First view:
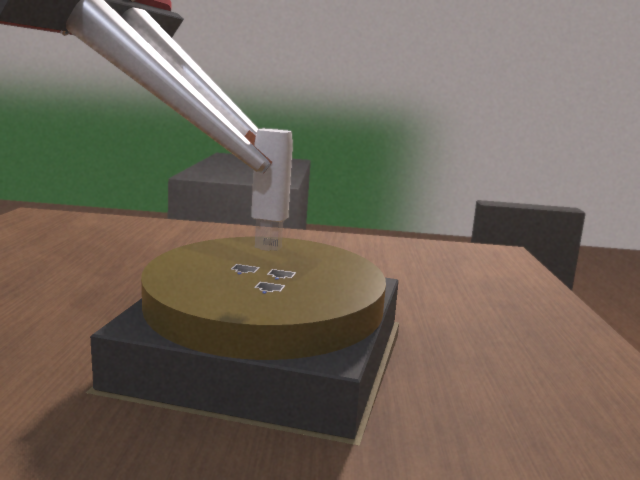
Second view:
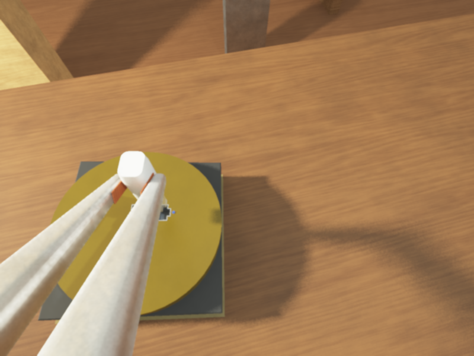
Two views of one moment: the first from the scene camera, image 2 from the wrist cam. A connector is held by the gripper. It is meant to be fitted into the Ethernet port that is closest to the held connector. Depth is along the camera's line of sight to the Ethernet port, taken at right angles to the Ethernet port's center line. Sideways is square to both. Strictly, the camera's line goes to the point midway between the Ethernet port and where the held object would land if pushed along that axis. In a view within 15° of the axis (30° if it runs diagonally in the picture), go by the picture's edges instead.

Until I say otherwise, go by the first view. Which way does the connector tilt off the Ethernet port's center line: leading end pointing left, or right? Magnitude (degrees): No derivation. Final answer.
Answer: left, 1°
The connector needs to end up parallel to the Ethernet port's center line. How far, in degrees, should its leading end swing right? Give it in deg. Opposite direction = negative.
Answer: 1
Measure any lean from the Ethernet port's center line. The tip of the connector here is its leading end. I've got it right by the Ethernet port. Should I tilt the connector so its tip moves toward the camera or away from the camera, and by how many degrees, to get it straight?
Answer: Tip away from the camera, 4°
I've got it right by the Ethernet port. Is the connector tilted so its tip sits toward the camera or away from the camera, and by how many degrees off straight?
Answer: Tip toward the camera, 4°
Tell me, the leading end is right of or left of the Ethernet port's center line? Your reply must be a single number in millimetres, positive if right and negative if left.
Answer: -1
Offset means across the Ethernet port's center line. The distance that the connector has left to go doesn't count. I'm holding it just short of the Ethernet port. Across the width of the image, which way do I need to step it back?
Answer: To the right.
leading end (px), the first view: (268, 248)
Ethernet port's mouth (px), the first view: (270, 286)
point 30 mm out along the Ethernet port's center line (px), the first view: (271, 228)
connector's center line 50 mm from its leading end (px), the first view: (273, 145)
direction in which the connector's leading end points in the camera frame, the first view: [-0.07, 0.97, 0.24]
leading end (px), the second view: (159, 204)
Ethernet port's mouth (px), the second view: (162, 212)
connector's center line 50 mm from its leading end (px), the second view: (135, 170)
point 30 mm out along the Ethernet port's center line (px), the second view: (154, 197)
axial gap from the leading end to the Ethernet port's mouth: 20 mm
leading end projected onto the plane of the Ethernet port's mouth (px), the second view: (163, 213)
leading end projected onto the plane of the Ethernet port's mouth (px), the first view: (267, 287)
